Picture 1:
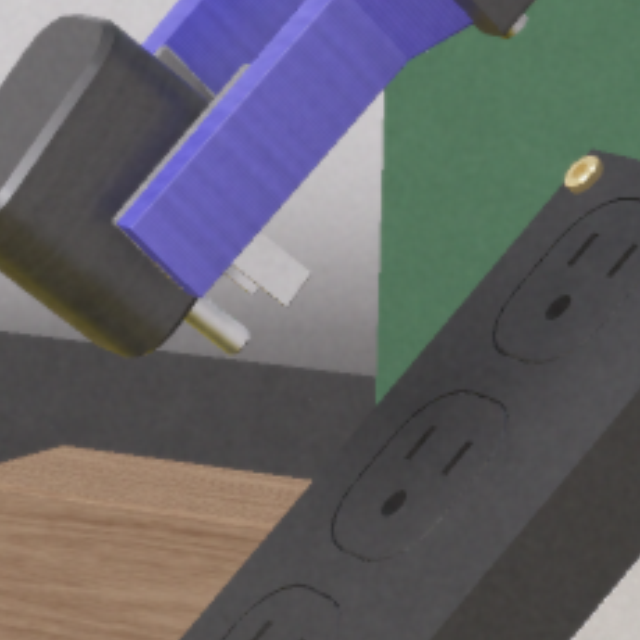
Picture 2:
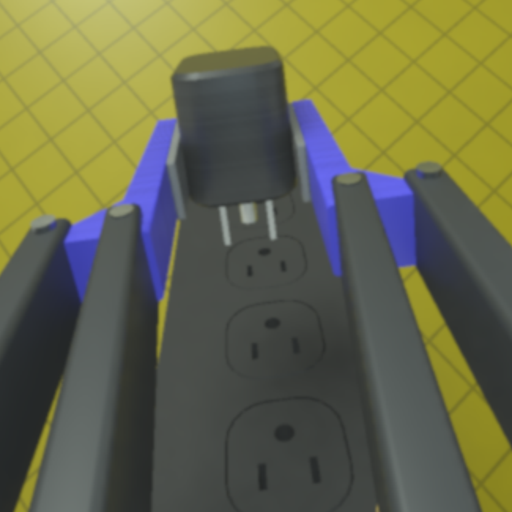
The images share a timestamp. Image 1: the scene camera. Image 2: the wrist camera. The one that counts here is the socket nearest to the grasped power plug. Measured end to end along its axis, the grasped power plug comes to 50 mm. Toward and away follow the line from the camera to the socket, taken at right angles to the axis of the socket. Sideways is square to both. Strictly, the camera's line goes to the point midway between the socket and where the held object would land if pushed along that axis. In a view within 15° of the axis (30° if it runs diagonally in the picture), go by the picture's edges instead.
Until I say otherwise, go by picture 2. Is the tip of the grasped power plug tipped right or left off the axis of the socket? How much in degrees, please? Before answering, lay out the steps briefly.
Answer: Tip at [250, 229]
50 mm back along its center line: [227, 60]
If it were straight, that would be at [224, 64]
The difference has a component of 3.4 px right
At about 3.78 px/mm, that's 3.4 / 3.78 = 0.9 mm
Its tail end leans asin(0.9 / 50) = 1° that way, so its tip points left
Final answer: left, 1°
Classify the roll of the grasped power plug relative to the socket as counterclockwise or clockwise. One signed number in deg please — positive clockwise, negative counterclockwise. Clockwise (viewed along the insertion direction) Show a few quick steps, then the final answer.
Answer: Across its tip, its midline runs from [226, 232] to [274, 226]
Matched to the socket, that would run from [226, 232] to [274, 226]
So it's rolled about 0°
Final answer: 0
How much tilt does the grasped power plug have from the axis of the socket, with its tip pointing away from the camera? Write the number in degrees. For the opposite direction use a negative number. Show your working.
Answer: If it were straight, the grasped power plug would be seen about 58° from end-on
It's seen about 64° from end-on
Its tail end leans 64 - 58 = 6° away from the camera, so its tip points toward the camera
Final answer: -6
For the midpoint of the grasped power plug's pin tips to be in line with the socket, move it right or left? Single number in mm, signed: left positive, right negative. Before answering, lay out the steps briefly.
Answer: Tip at [250, 229], socket at [273, 336]
Gap along the axis ≈ 39.7 mm
Pushed straight in, it lands at [267, 338]
Its miss has a component of 6.8 px left
Scale that way ≈ 3.17 px/mm
Offset = 6.8 / 3.17 = 2.1 mm
Final answer: -2.1
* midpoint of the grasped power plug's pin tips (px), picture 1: [262, 312]
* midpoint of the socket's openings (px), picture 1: [417, 474]
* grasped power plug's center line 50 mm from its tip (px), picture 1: [16, 118]
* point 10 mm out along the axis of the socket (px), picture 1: [377, 435]
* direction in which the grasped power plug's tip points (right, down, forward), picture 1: [0.73, 0.50, 0.46]
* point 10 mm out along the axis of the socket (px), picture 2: [269, 310]
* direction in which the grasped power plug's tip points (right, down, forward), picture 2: [0.13, 0.96, 0.25]
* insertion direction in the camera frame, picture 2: [0.14, 0.93, 0.35]
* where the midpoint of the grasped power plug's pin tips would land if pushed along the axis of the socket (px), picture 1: [425, 475]
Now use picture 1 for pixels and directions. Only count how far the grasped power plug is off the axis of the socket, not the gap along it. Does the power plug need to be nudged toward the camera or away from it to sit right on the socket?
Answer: Away from it
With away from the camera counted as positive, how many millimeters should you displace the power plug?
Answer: 2.0 mm
